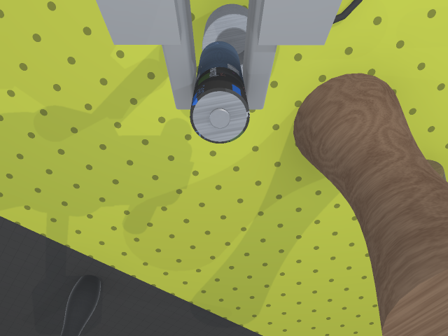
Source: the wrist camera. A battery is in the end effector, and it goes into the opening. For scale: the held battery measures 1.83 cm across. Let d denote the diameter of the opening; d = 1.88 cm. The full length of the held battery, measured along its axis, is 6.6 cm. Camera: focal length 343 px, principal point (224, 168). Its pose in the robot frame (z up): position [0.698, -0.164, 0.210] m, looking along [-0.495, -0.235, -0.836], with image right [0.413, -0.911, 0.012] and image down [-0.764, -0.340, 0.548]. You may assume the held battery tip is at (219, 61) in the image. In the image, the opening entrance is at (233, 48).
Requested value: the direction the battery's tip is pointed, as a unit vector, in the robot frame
[-0.03, -0.01, -1.00]

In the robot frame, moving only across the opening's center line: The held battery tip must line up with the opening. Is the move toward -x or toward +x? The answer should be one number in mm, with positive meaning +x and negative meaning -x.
5

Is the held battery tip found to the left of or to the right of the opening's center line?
Left

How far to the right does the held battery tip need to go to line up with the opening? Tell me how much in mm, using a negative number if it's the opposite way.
7

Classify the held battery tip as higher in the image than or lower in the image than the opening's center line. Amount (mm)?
2 mm lower

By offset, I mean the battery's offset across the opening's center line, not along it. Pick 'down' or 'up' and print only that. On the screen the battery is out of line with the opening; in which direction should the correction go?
up

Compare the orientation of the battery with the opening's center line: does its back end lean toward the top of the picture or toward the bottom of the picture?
Up

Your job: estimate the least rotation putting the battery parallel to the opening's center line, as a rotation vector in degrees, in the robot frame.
[1, -1, 0]
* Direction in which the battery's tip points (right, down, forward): [-0.01, -0.53, 0.85]
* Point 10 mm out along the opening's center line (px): (234, 53)

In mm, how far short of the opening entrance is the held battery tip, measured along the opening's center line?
Hard to tell when looking along the axis: roughly 13 to 32 mm. A look from the side would help.
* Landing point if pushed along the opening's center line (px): (219, 52)
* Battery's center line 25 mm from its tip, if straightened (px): (219, 79)
